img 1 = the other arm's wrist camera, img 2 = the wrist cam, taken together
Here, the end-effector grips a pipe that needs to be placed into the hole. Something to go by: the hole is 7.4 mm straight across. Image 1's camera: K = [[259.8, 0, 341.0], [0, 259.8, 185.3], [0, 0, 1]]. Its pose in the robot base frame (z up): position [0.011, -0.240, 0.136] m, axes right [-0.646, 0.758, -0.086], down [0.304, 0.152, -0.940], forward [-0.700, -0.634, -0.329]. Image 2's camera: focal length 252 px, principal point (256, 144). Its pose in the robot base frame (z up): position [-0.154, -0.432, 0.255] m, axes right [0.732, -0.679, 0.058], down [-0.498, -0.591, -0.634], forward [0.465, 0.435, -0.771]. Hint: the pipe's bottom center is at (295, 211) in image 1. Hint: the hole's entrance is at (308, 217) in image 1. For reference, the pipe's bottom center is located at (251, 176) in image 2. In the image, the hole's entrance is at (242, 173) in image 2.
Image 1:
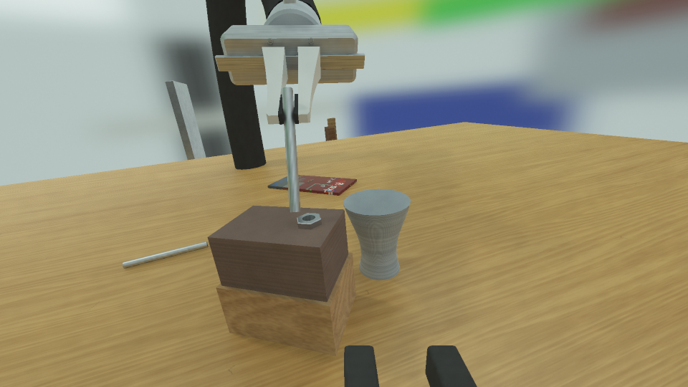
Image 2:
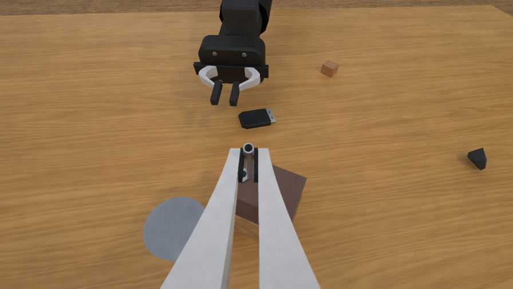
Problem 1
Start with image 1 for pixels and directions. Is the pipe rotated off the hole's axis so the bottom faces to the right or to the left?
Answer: Left

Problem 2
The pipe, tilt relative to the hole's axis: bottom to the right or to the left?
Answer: Left

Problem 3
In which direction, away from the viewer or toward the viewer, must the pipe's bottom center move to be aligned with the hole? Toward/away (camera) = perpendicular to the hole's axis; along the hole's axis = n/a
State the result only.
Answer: Toward

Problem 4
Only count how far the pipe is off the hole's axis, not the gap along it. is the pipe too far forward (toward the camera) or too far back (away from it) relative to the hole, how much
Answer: too far back, 4.8 mm

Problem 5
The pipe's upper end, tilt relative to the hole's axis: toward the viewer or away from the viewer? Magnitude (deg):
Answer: Away, 19.0°

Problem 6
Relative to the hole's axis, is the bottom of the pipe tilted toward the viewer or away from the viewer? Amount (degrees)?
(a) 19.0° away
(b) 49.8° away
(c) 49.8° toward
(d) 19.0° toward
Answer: d
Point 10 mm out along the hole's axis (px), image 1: (306, 201)
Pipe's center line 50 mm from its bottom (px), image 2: (249, 158)
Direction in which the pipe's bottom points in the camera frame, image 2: [0.00, 0.34, 0.94]
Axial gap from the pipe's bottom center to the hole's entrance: 3.1 mm
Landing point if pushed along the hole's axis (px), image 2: (250, 178)
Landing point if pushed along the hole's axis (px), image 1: (295, 216)

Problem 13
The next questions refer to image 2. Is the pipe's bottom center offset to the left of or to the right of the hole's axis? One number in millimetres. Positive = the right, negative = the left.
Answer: 7.6

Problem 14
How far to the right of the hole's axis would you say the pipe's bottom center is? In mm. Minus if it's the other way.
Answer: 7.6
